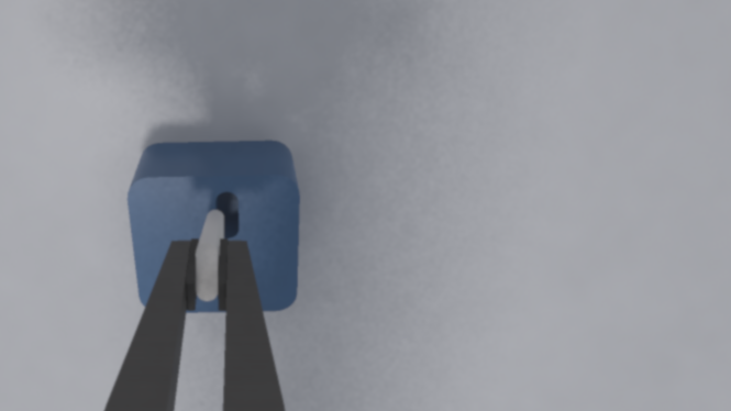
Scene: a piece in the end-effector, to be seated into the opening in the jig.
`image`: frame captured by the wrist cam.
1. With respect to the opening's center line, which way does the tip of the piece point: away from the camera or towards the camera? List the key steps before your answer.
Tip at [215, 233]
30 mm back along its center line: [209, 258]
If it were straight, that would be at [211, 287]
The difference has a component of 26.3 px towards the camera
At about 3.1 px/mm, that's 26.3 / 3.1 = 8.5 mm
Its tail end leans asin(8.5 / 30) = 16° that way, so its tip points away from the camera
Answer: away
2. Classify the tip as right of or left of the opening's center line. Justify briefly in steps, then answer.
Tip at [215, 233], opening at [227, 215]
Gap along the axis ≈ 3.5 mm
Pushed straight in, it lands at [215, 227]
Its miss has a component of 11.1 px left
Scale that way ≈ 3.14 px/mm
Offset = 11.1 / 3.14 = 3.5 mm
Answer: left
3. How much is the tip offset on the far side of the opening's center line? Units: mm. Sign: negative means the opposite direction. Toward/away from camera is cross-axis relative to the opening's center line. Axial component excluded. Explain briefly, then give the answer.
Tip at [215, 233], opening at [227, 215]
Gap along the axis ≈ 3.5 mm
Pushed straight in, it lands at [215, 227]
Its miss has a component of 12.6 px away from the camera
Scale that way ≈ 2.75 px/mm
Offset = 12.6 / 2.75 = 4.6 mm
Answer: 4.6
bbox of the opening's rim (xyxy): [215, 192, 239, 238]
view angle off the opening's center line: 28°
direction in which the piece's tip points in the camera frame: [0.01, -0.20, 0.98]
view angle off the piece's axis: 13°
